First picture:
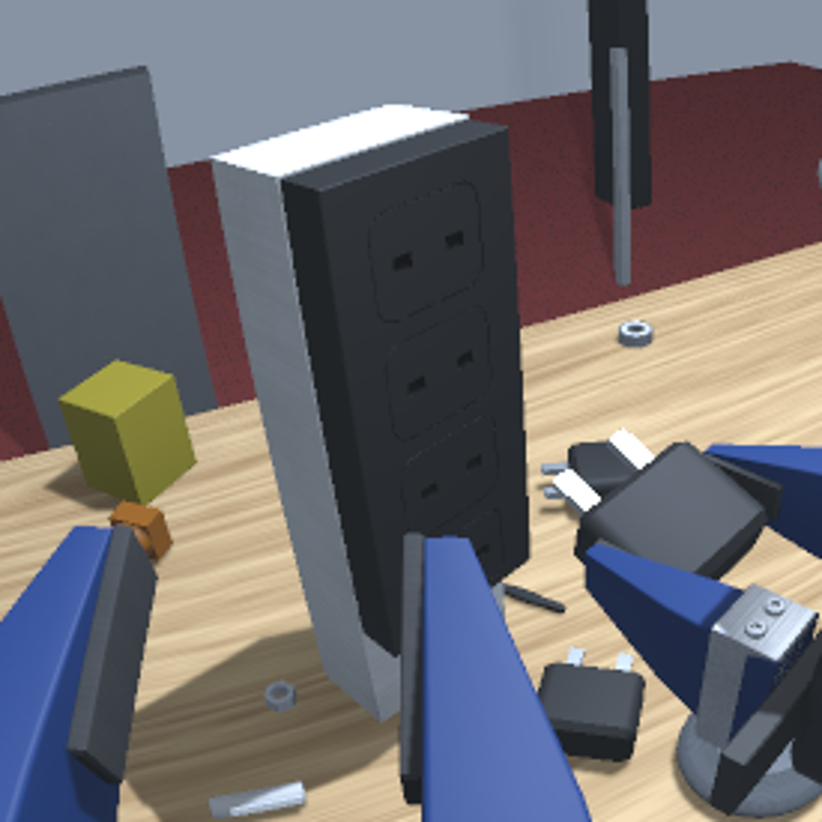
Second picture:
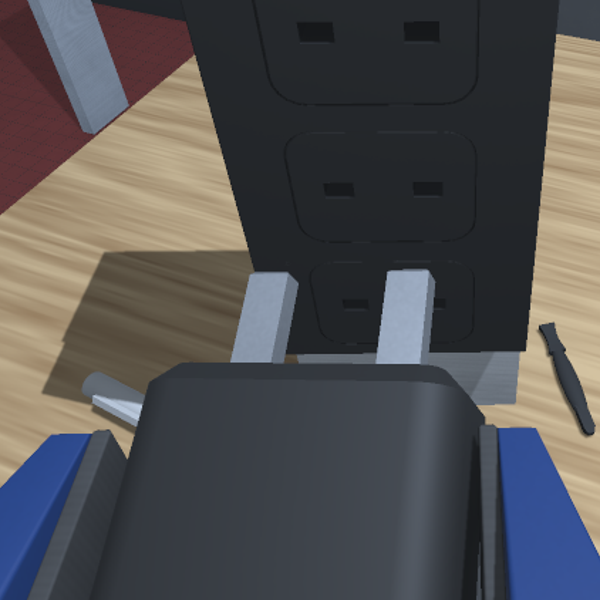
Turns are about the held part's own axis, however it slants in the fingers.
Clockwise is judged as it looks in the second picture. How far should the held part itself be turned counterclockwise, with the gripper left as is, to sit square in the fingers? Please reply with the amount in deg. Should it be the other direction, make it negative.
-12
